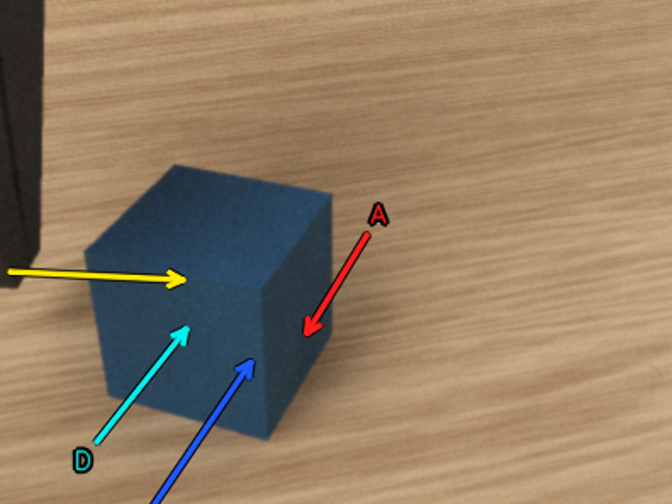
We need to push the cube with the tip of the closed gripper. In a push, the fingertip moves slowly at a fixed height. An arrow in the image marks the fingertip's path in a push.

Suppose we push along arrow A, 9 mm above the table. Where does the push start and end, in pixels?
From (367, 234) to (306, 333)

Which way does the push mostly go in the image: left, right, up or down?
down

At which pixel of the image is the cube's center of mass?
(219, 296)

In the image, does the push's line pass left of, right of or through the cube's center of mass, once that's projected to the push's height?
Right of it

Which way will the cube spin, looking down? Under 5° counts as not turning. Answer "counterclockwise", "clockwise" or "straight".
clockwise
